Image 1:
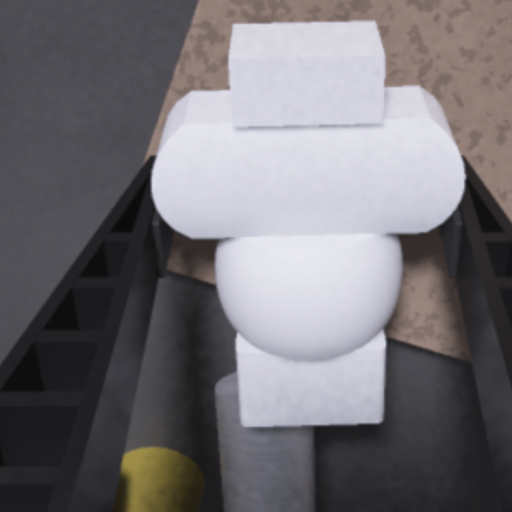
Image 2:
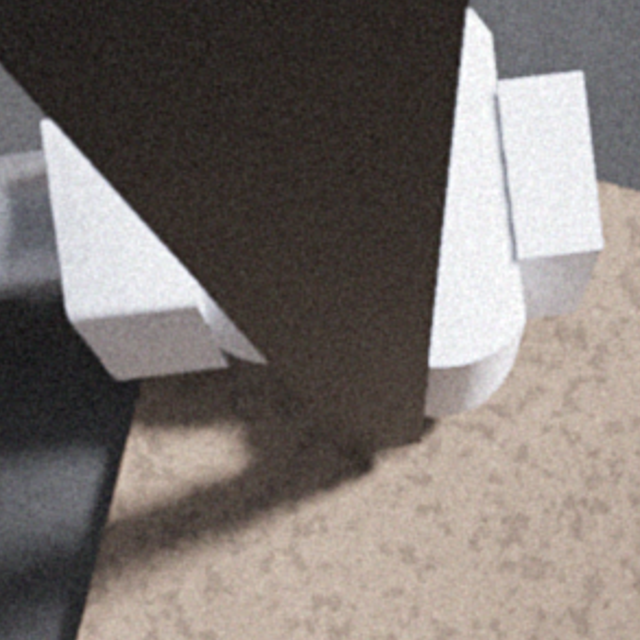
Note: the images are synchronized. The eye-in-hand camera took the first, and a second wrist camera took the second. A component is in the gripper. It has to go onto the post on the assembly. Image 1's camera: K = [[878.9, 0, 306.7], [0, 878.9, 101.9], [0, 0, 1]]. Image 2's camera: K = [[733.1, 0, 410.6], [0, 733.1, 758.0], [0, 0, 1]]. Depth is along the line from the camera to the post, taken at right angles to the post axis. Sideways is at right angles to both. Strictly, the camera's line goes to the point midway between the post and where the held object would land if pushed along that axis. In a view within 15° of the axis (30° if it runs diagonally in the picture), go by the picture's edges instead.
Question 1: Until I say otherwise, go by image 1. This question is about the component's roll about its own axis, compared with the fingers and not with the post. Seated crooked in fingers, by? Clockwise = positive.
-2°
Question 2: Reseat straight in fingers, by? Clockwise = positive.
+2°
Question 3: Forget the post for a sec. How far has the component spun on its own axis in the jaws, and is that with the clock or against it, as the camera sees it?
2 degrees against the clock
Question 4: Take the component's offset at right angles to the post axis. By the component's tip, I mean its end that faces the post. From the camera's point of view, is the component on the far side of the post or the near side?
The near side
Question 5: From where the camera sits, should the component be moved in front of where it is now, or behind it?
behind
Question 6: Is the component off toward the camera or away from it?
toward
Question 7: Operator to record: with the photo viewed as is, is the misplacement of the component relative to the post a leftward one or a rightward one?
Rightward
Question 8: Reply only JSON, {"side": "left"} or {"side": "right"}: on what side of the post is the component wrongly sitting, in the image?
{"side": "right"}
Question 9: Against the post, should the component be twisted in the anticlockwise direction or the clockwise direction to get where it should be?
clockwise
